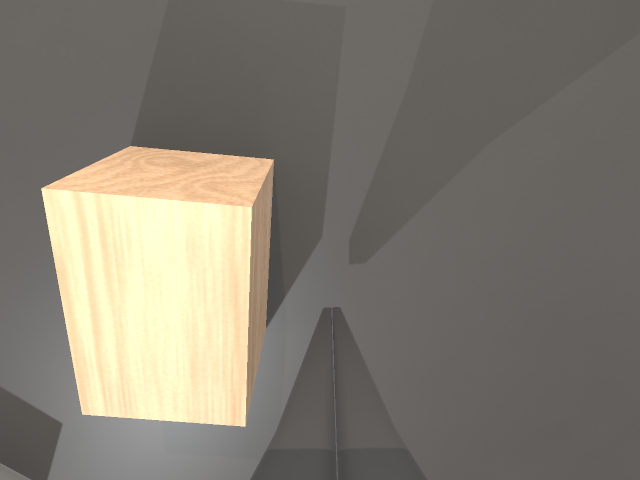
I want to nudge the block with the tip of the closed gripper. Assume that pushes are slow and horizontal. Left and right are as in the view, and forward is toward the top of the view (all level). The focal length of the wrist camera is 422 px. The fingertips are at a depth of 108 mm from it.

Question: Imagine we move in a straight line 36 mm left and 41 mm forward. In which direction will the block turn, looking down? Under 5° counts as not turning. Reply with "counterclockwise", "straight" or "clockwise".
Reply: counterclockwise

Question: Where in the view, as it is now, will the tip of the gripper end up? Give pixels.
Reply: (168, 159)

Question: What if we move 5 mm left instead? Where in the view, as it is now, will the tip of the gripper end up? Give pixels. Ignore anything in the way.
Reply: (313, 317)

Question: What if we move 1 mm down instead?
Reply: (331, 313)

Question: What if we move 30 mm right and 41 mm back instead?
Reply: (431, 435)

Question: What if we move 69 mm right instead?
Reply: (602, 318)

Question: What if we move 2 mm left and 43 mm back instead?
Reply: (323, 438)
